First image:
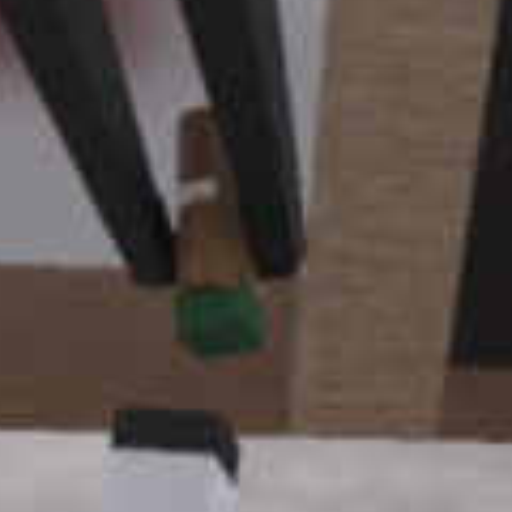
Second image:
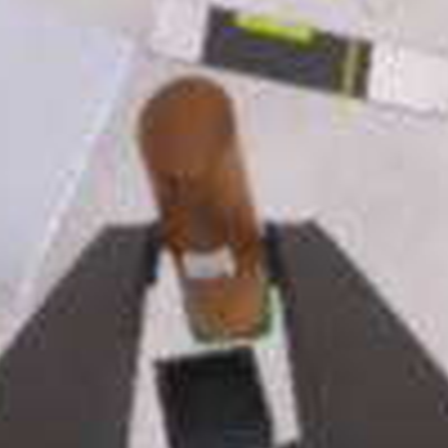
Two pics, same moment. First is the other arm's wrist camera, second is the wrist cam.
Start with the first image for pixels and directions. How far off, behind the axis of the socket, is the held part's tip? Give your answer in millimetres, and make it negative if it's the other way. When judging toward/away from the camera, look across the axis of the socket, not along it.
1
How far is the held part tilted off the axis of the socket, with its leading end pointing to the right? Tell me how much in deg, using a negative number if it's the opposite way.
8
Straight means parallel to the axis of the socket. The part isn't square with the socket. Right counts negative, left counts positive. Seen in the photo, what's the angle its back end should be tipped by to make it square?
-8°
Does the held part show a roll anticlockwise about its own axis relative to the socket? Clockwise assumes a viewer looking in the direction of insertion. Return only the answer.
No
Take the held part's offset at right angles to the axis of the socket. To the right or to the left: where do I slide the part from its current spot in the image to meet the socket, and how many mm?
To the left, 5 mm
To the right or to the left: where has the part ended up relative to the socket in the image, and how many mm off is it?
To the right, 5 mm
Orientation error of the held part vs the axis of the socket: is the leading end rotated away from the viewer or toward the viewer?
Toward
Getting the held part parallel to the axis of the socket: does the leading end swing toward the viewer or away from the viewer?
Away
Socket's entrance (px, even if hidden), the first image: (180, 427)
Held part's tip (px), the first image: (220, 341)
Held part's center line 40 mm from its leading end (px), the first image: (217, 143)
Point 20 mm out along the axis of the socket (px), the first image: (196, 318)
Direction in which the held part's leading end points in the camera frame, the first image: [0.00, 0.95, -0.30]
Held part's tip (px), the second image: (232, 311)
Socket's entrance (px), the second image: (212, 392)
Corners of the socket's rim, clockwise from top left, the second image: (161, 364), (246, 349), (266, 421), (176, 437)
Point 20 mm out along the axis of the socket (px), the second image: (210, 314)
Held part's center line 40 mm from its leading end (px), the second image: (186, 126)
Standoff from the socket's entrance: 17 mm
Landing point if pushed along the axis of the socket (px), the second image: (233, 376)
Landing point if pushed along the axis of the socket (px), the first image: (206, 434)
